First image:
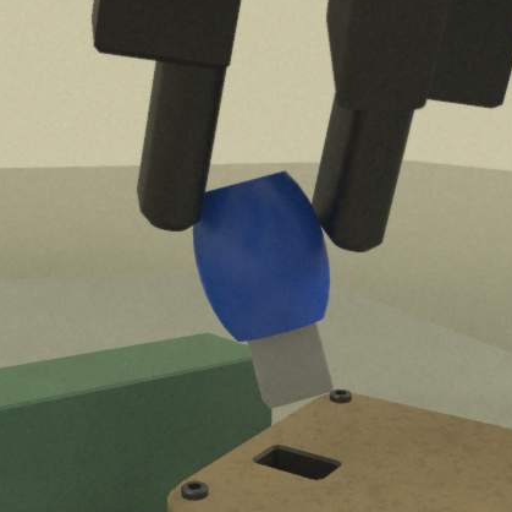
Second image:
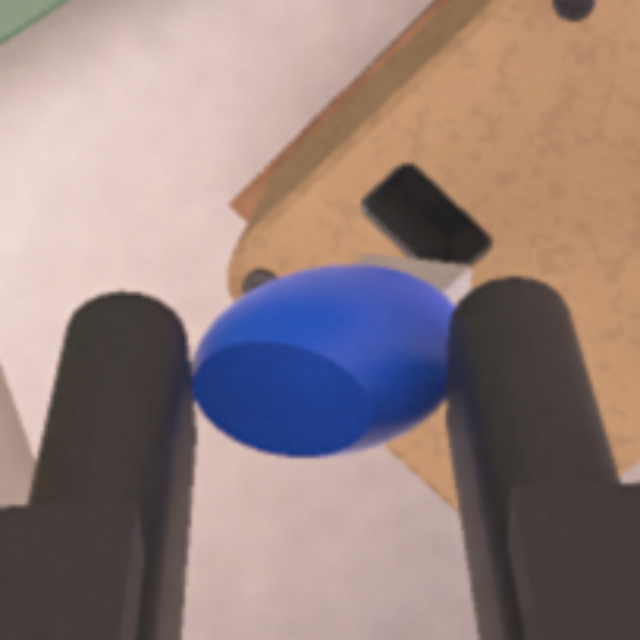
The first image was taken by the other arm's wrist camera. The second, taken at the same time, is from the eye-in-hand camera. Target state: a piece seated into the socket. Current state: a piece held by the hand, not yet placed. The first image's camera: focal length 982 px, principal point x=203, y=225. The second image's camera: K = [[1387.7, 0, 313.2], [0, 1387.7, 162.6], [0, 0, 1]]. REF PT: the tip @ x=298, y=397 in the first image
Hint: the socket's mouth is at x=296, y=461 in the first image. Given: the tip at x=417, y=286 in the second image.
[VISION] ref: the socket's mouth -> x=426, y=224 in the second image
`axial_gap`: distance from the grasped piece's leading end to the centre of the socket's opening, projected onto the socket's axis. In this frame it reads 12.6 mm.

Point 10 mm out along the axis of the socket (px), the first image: x=296, y=408
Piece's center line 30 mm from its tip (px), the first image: x=254, y=227
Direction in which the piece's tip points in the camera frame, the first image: [0.26, 0.97, 0.03]
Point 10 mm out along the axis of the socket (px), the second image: x=418, y=262
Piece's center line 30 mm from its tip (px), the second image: x=315, y=370
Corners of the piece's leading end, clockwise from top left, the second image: x=367, y=253, x=470, y=266, x=467, y=319, x=365, y=306
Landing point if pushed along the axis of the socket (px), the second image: x=426, y=237
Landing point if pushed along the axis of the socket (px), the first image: x=299, y=465

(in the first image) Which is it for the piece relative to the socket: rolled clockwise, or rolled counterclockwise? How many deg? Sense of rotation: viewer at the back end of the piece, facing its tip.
Counterclockwise, 44°

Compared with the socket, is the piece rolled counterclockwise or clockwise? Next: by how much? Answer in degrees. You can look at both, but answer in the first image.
Counterclockwise, 44°

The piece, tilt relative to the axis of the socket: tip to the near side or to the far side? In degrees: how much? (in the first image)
Near side, 9°

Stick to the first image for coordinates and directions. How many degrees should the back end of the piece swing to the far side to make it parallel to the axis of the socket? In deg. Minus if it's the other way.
-9

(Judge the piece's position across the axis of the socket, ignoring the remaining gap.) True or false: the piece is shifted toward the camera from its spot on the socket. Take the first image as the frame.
True

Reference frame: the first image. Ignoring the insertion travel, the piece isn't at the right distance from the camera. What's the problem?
It's too close to the camera.

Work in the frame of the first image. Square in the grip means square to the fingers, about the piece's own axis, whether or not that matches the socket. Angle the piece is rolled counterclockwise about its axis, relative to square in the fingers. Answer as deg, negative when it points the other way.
-4

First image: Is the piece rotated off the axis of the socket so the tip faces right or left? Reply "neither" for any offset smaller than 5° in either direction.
Right

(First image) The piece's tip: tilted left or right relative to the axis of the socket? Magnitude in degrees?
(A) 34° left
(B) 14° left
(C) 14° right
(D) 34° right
C
